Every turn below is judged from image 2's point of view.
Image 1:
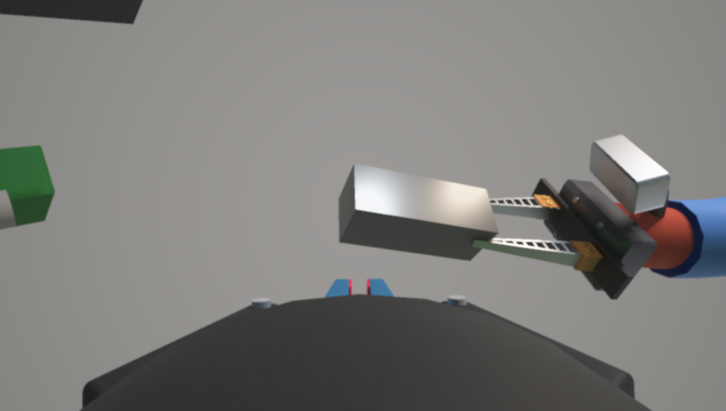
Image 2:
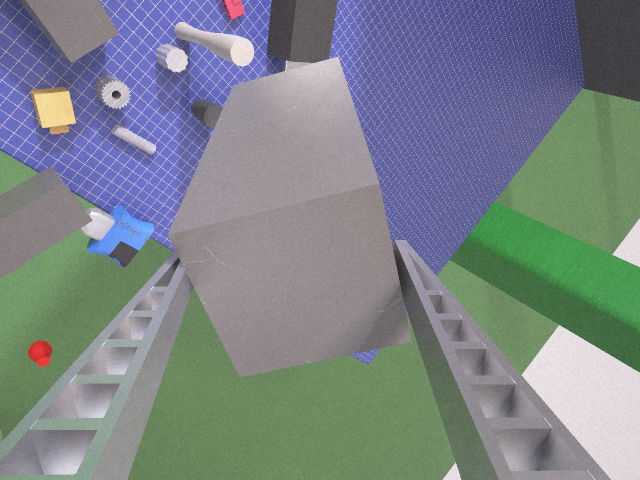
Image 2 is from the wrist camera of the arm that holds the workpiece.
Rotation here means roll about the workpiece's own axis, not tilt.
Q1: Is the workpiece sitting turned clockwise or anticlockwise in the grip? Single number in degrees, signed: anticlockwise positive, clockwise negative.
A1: 17

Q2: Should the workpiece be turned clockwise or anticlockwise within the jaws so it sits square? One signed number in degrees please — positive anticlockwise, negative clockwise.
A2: -17

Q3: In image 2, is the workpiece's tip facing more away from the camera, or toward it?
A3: away
